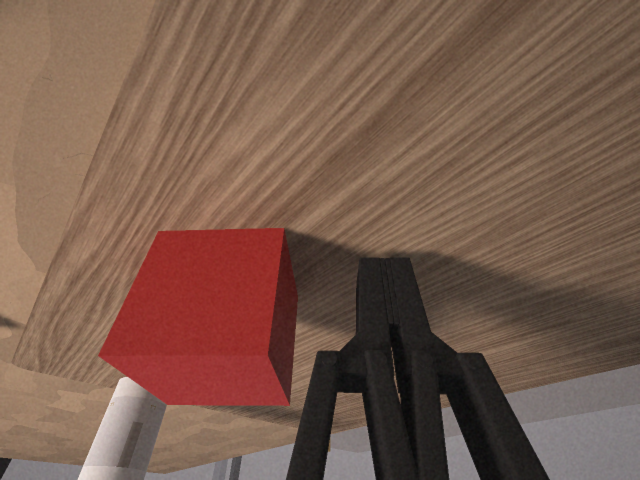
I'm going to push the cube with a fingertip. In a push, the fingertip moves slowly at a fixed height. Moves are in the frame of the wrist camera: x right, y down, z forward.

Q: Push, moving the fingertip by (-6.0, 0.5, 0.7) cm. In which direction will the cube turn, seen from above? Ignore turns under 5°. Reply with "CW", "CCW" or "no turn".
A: no turn
